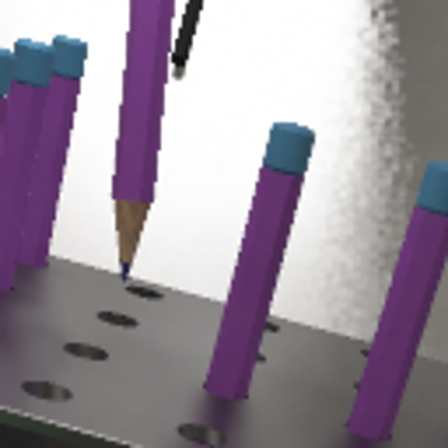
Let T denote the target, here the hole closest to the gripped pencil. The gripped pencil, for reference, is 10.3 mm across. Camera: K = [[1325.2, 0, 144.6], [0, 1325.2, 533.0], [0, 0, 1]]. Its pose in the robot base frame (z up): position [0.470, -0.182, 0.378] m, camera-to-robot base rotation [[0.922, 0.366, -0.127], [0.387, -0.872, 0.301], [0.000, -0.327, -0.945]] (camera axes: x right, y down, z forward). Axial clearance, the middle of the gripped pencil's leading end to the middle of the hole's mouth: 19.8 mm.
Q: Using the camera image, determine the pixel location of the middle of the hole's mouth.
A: (85, 351)
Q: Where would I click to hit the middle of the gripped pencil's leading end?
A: (124, 281)
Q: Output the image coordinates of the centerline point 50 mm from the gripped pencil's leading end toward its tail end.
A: (147, 54)
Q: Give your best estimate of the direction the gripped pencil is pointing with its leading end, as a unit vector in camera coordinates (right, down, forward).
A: [-0.11, 0.96, 0.26]
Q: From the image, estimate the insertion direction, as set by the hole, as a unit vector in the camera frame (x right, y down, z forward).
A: [-0.22, 0.89, 0.41]
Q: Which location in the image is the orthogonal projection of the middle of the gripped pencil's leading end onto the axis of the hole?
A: (102, 271)
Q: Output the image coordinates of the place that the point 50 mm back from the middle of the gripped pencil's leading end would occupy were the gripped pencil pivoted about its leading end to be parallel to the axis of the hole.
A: (173, 58)
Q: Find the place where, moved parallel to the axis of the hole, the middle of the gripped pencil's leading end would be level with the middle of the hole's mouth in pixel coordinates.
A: (106, 361)
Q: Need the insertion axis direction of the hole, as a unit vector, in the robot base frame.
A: [0.07, -0.74, -0.67]
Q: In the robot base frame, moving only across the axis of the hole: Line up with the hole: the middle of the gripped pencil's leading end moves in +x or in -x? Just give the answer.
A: -x
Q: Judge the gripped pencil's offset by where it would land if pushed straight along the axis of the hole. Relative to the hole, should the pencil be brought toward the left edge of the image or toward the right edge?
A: It should be brought toward the left edge.
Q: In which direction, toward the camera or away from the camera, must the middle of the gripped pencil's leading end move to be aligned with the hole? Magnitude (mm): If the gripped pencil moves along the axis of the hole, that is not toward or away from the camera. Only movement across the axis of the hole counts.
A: Hard to tell from this view: probably between 2.0 mm away and 15.0 mm away. I'd look again from closer, or from another side.
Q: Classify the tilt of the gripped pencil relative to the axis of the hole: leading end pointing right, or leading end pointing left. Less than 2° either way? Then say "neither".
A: right
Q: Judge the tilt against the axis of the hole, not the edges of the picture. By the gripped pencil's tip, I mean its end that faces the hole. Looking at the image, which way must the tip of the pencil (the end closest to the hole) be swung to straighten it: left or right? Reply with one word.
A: left
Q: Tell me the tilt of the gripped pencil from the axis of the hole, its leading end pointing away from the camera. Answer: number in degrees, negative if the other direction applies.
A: -9
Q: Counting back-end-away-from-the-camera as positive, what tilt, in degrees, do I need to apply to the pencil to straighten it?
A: -9 degrees
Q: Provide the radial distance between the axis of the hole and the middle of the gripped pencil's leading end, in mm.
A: 7.0 mm
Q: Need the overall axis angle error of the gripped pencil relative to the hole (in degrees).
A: 11°
